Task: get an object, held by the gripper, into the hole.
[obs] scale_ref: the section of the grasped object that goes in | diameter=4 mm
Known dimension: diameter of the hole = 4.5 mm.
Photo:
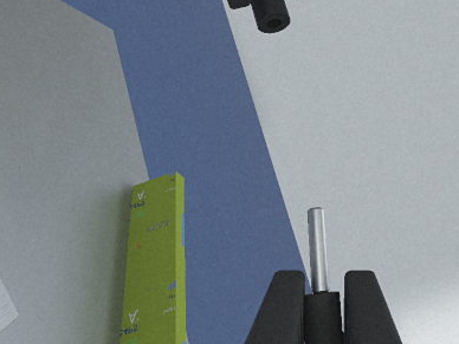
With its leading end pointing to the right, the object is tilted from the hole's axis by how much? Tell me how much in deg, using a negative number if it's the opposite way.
13
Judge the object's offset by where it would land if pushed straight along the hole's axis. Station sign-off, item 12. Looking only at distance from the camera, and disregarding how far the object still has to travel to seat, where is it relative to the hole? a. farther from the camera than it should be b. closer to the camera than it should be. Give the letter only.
b
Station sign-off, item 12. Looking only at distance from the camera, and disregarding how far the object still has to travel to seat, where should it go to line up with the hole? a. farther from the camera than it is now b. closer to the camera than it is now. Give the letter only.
a
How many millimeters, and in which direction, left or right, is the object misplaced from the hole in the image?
3 mm, left
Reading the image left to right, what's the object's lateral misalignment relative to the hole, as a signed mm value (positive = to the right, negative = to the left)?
-3 mm
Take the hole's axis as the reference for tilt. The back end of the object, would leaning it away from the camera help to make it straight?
Yes
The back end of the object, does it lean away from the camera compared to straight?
No
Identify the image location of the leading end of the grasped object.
(315, 208)
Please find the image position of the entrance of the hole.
(274, 23)
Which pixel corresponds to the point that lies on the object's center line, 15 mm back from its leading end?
(320, 278)
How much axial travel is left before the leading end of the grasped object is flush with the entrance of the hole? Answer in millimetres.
53 mm
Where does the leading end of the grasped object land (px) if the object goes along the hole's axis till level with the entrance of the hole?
(262, 22)
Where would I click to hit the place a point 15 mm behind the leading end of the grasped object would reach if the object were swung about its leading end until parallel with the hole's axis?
(334, 274)
